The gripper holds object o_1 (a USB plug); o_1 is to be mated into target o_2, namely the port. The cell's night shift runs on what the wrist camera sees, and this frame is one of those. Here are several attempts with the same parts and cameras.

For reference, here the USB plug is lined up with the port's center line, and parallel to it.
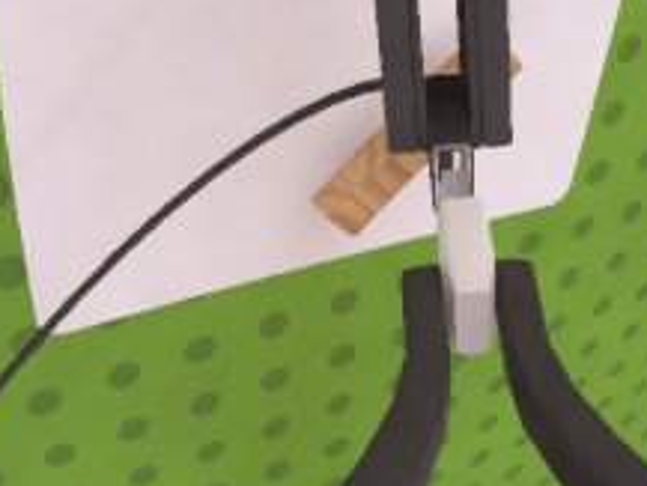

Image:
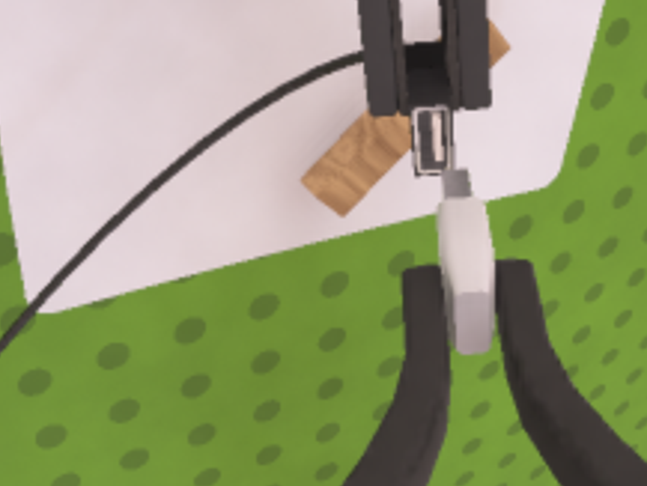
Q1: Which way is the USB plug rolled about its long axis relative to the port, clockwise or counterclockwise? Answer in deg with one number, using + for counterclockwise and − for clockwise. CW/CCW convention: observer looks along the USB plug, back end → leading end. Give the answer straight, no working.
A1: 0
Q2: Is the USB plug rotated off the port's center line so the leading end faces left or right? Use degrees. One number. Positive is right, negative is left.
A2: 0
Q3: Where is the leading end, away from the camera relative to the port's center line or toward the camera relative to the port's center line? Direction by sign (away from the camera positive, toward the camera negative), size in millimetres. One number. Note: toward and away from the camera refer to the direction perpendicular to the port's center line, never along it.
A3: 4.8
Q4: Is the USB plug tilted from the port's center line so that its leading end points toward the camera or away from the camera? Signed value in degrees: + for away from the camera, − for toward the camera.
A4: 0

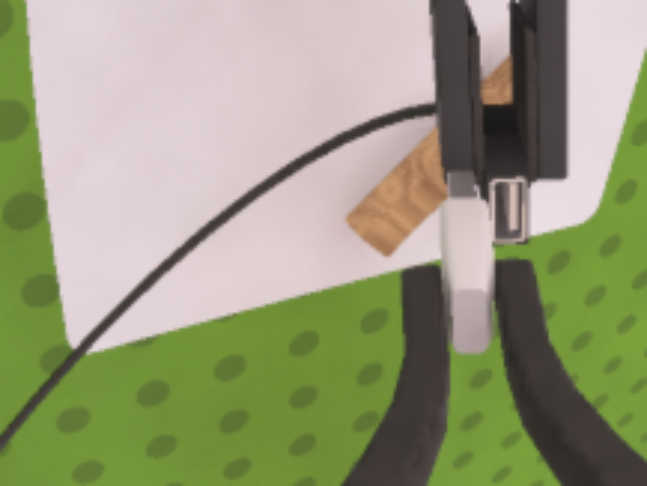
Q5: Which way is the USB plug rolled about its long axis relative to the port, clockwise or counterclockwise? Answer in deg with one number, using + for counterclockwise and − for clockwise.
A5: 0
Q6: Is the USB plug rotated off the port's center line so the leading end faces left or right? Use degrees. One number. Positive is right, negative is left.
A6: 2
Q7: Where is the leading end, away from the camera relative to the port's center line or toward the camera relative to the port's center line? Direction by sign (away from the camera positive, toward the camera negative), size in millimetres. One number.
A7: -4.6
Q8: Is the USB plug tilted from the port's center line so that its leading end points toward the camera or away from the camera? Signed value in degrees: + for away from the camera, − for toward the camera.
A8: 2

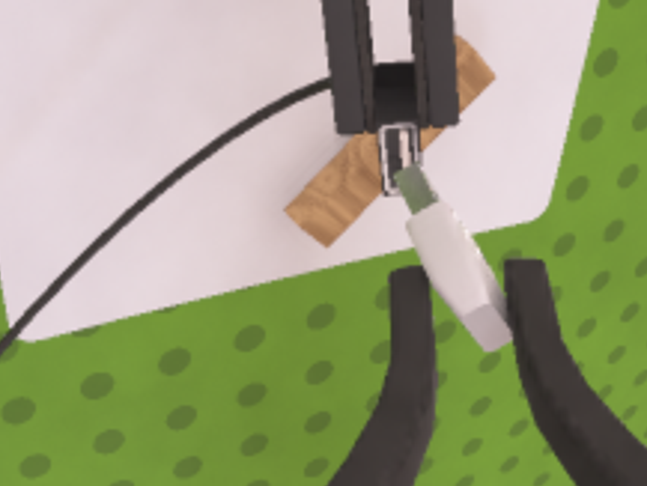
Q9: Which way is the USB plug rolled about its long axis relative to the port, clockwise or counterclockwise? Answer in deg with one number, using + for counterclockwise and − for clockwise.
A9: 23
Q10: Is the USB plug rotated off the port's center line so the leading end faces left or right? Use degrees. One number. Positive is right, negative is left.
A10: -16
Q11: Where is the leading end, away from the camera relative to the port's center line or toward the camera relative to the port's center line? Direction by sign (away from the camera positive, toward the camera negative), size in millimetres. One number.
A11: 0.2
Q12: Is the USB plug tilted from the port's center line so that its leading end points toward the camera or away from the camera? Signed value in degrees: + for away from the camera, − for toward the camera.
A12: -13

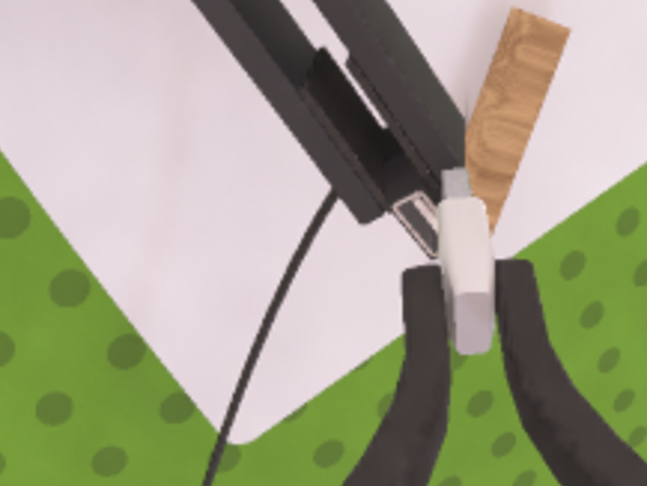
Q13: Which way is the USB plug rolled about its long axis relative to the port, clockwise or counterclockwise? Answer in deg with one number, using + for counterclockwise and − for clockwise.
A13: -28
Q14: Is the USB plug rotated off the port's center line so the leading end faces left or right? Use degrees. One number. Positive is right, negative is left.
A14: 0
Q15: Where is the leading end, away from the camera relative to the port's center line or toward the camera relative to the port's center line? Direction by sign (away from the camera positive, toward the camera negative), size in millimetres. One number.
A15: -5.1
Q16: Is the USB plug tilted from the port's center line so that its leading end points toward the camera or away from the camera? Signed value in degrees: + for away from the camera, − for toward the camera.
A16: 0

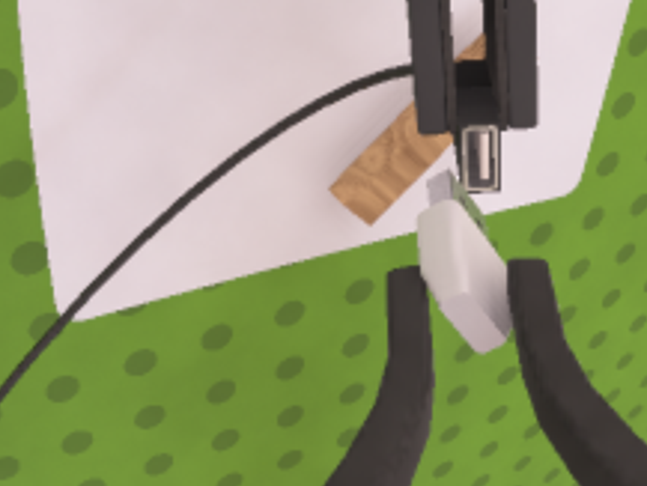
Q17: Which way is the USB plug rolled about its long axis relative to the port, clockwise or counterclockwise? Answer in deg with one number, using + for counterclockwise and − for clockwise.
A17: 28
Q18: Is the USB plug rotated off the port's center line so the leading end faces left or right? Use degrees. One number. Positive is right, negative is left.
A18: 0
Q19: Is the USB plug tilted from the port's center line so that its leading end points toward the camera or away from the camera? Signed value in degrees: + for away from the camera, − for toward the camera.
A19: 0

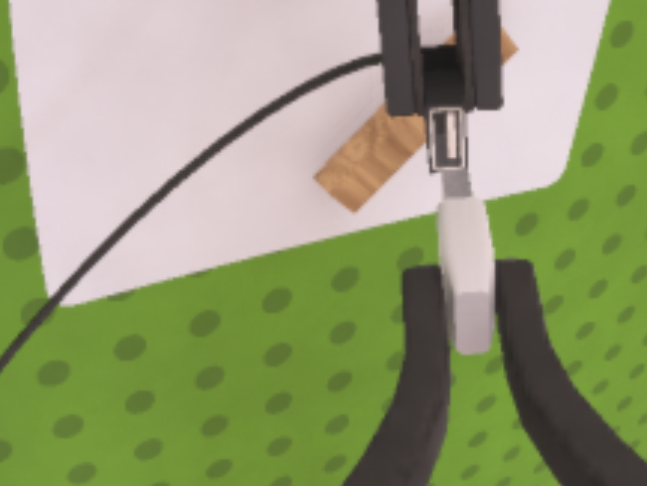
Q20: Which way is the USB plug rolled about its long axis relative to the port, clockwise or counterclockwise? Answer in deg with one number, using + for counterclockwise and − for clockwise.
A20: 0
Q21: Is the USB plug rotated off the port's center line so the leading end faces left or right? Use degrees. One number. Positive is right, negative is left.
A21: 0
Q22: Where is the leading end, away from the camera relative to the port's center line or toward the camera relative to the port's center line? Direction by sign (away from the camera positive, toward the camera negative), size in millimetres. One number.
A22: -0.1
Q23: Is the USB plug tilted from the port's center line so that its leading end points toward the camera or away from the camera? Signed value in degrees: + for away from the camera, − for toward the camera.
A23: 0

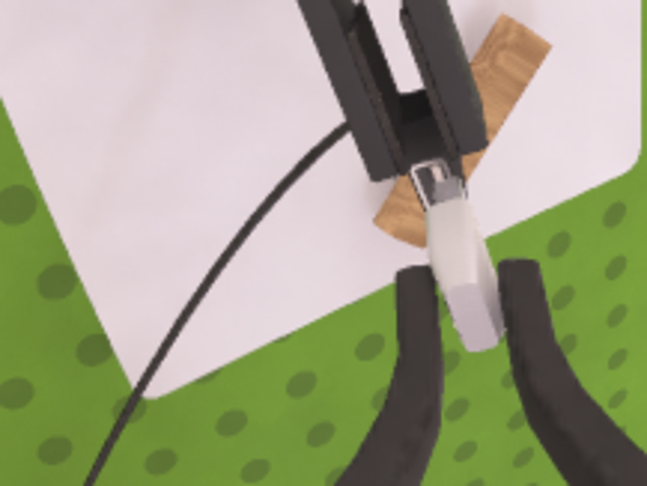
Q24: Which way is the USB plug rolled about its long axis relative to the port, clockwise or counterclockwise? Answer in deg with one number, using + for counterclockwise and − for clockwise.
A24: 0
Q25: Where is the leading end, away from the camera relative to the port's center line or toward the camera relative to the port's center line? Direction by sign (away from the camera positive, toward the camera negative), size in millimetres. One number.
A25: 0.5
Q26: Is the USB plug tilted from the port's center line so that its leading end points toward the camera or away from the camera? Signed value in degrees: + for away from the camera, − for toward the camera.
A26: 6
